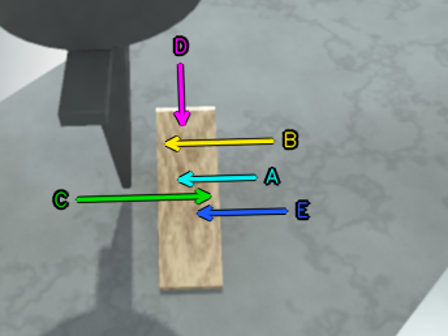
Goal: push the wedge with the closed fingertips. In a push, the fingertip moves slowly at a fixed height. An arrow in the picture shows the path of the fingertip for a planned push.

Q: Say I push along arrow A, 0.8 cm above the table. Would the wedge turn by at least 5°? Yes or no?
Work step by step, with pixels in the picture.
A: The push goes from (254, 177) to (180, 179).
In the picture, it goes mostly left.
The center of mass is at (187, 184). Projected to the push's height, it's at (187, 189).
The push's line passes above the center of mass.
Pushing left, above the center of mass, turns it counterclockwise.
Answer: Yes
